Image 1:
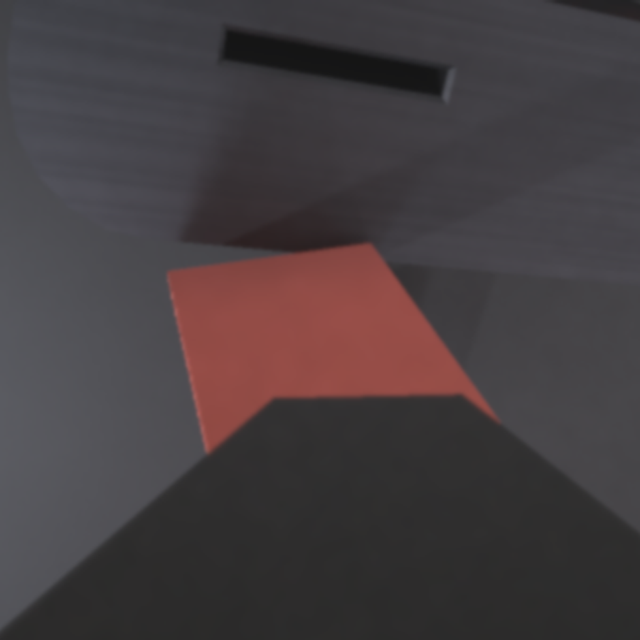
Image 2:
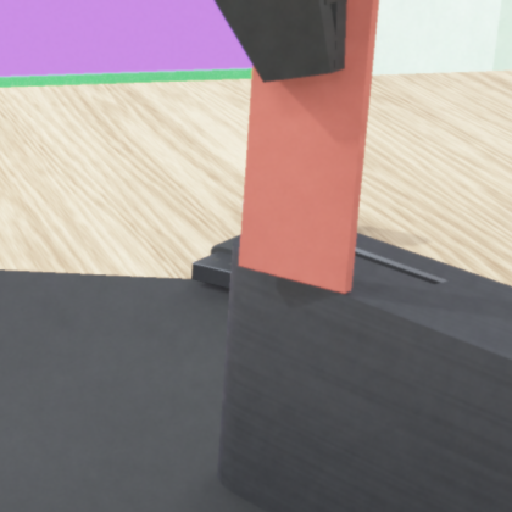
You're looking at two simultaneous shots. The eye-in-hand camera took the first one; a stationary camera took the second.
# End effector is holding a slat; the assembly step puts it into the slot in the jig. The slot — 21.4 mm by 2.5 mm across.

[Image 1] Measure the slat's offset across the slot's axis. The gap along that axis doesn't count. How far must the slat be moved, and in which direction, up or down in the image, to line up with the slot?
18 mm up
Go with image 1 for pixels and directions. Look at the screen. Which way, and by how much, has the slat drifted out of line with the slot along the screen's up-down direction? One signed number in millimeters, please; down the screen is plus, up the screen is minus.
+18 mm
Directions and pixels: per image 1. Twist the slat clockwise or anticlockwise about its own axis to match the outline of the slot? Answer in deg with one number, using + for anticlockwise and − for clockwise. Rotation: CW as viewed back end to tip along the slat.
-14
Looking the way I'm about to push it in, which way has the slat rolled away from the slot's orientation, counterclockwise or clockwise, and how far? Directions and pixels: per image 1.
Counterclockwise, 14°.
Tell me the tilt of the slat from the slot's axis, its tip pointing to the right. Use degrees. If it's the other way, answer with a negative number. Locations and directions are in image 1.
0
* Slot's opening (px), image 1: (341, 66)
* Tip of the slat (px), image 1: (272, 265)
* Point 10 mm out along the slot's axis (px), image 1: (371, 92)
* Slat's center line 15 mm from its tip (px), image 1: (303, 332)
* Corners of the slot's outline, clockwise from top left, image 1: (226, 30), (450, 70), (444, 98), (223, 61)
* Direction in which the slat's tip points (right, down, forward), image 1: [-0.28, -0.57, 0.77]
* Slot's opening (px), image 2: (391, 264)
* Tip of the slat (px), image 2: (293, 278)
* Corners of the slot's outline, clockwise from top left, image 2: (342, 250), (352, 247), (444, 280), (433, 283)
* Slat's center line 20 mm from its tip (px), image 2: (303, 162)
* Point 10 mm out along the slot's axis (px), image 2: (398, 208)
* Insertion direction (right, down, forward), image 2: [-0.01, 0.91, 0.41]
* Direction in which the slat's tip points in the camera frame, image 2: [-0.01, 0.91, 0.41]
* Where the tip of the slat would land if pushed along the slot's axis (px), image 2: (293, 279)
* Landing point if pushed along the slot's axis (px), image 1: (271, 265)
